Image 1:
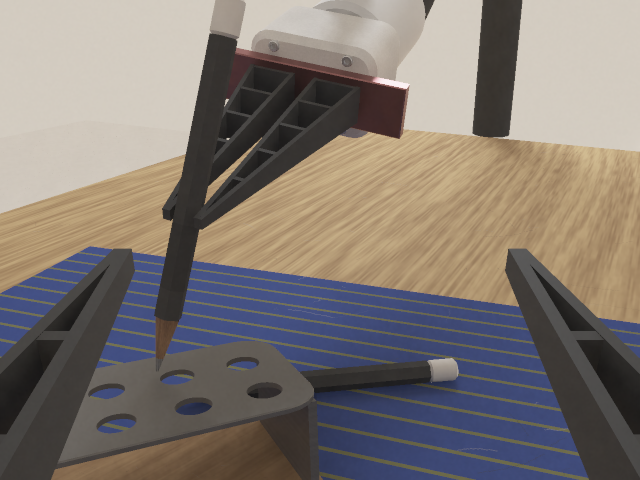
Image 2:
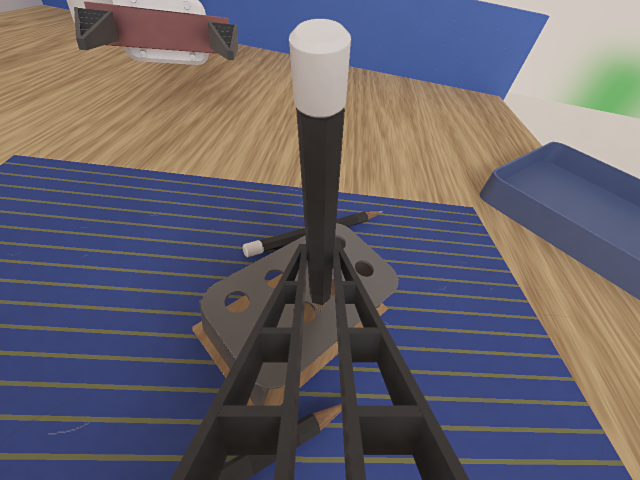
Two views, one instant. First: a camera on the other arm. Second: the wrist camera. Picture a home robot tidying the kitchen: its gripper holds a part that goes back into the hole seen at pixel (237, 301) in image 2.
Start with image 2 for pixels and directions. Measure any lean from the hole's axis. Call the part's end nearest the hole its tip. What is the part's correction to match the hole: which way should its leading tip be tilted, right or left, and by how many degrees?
Left, 11 degrees
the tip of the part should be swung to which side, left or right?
left
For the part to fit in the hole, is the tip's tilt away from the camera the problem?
Yes
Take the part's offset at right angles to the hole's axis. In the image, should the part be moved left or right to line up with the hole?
Left
